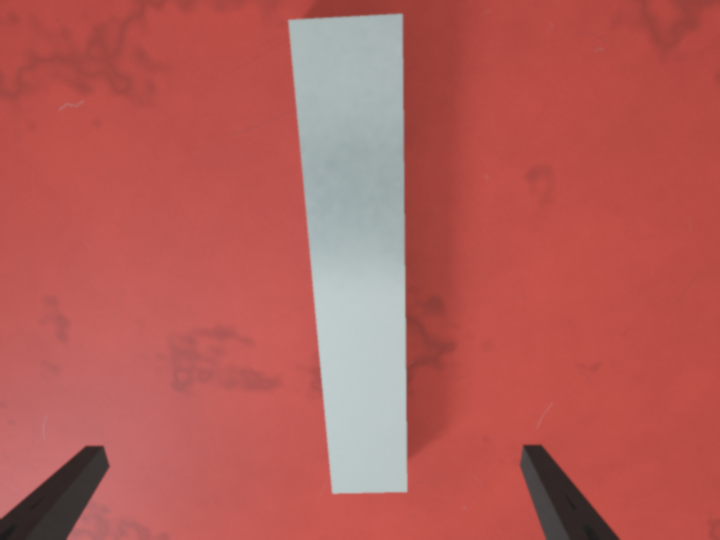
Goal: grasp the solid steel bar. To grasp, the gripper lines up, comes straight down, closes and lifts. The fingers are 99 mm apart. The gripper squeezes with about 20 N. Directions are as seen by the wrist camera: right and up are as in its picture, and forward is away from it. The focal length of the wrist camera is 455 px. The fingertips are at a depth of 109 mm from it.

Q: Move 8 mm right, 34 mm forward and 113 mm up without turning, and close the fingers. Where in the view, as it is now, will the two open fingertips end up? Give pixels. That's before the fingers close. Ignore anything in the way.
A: [191, 53] and [507, 47]

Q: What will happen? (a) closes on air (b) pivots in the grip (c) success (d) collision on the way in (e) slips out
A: b
